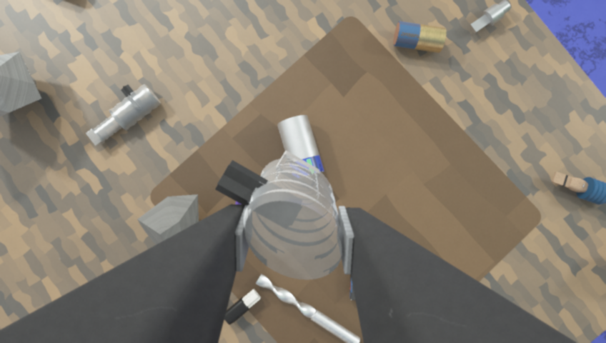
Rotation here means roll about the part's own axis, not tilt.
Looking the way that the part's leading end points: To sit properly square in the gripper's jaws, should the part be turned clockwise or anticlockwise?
Anticlockwise
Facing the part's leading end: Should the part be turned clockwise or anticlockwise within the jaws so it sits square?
Clockwise
